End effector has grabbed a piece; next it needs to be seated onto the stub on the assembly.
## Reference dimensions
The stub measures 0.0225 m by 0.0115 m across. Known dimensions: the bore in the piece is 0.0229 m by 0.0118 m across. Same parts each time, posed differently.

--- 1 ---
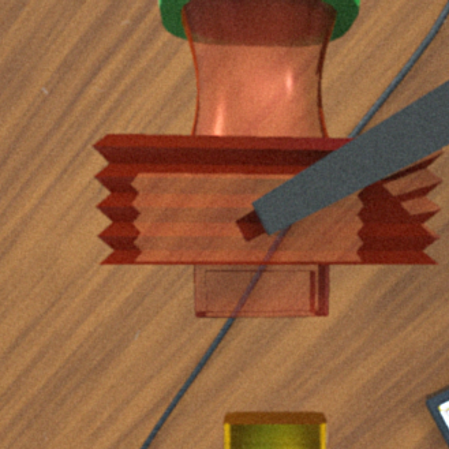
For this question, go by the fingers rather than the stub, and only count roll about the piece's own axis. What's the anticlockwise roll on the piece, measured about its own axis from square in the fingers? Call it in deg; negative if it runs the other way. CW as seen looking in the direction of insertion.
0

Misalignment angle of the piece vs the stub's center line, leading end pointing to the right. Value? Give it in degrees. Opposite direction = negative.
0

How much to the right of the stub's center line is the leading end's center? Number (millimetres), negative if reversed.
-3.3
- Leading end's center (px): (259,314)

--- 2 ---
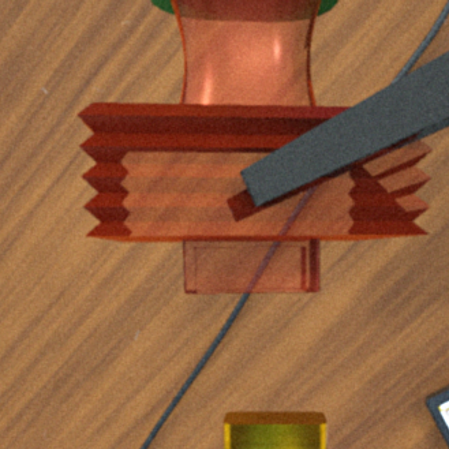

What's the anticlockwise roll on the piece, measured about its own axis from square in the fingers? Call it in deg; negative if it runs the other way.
0

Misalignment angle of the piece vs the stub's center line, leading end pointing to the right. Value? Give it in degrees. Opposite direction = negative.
0

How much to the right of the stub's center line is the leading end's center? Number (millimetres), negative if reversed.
-5.3
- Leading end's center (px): (250,291)

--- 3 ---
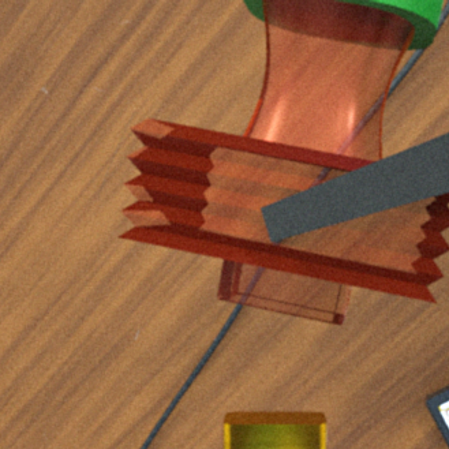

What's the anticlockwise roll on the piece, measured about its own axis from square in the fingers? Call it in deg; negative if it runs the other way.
0

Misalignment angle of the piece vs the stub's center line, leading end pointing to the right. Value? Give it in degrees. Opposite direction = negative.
-11

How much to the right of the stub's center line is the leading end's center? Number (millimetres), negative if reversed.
+1.9
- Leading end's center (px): (283,307)
